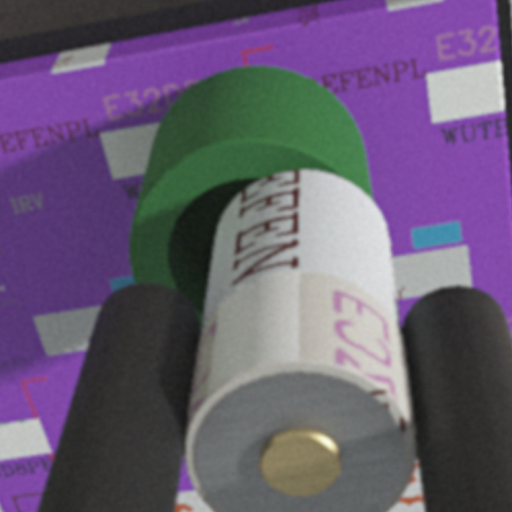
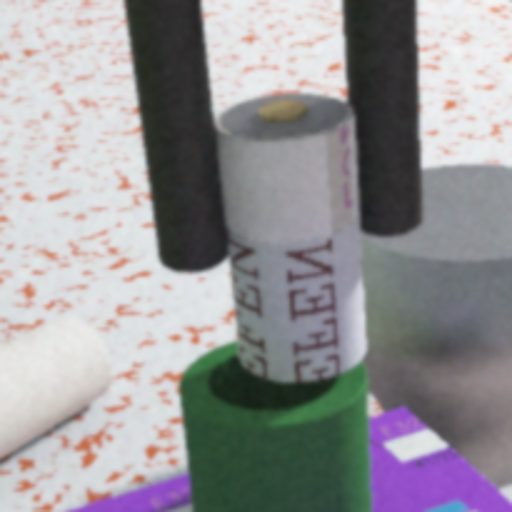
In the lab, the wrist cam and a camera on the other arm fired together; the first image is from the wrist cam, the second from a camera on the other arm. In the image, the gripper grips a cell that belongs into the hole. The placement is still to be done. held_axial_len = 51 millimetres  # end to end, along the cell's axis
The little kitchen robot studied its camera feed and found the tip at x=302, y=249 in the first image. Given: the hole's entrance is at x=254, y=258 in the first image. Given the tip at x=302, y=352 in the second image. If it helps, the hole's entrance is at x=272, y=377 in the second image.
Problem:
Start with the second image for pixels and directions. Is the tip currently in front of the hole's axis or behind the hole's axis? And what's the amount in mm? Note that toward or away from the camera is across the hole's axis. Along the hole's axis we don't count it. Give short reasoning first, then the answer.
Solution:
The second image: tip at x=302, y=352, hole at x=272, y=377
The first image: tip at x=302, y=249, hole at x=254, y=258
Let g be the gap along the axis, d the offset away from the second image's camera, and s the offset to the right in the second image
s ≈ 6.4 mm
In the second image it looks 4.7 mm out along the axis: 0.87 g + 0.49 d - 0.01 s = 4.7
In the first image it looks -1.6 mm out along the axis: 0.47 g - 0.87 d + 0.15 s = -1.6
Solving: g = 2.9 mm, d = 4.5 mm
Answer: behind, 4.5 mm
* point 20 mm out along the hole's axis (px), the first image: x=250, y=326
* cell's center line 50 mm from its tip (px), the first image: x=300, y=459
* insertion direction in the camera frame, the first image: [0.00, -0.55, 0.84]
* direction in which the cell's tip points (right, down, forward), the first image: [0.01, -0.55, 0.84]
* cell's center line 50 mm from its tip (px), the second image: x=283, y=114
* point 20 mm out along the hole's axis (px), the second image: x=266, y=288
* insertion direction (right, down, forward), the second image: [0.06, 0.83, 0.55]
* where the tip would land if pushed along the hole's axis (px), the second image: x=303, y=364
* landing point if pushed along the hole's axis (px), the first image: x=301, y=240
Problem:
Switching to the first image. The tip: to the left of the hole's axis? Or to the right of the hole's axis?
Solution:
right
